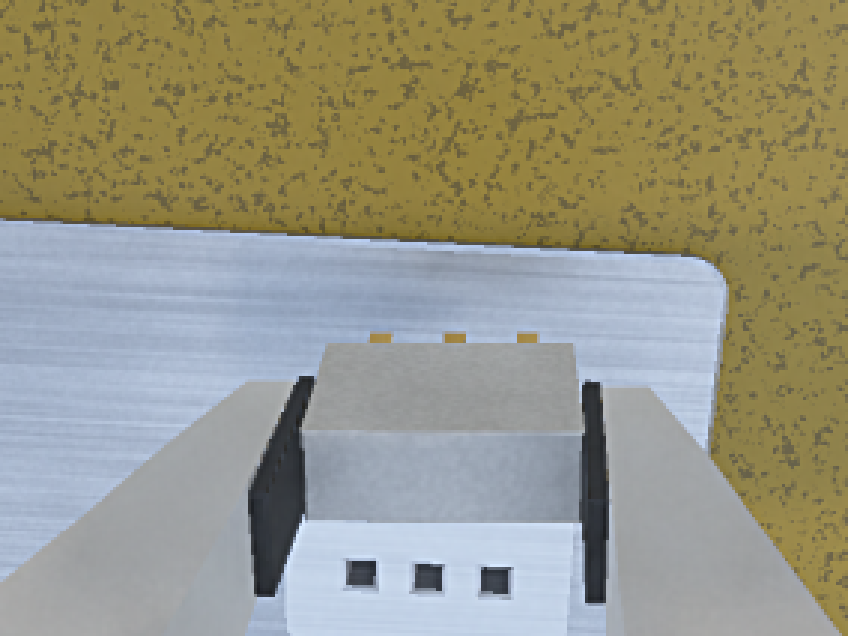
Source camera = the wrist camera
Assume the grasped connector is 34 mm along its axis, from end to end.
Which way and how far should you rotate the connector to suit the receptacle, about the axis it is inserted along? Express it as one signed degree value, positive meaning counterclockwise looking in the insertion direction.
-2.4°
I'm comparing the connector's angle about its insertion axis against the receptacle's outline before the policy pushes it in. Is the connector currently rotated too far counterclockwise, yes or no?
Yes.
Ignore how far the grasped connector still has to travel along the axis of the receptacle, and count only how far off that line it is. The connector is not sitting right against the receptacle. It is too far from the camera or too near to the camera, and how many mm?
Too near to the camera, by 30 mm.
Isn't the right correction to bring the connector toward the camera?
No
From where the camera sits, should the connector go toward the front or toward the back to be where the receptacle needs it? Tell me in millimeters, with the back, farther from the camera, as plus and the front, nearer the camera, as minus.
+30 mm
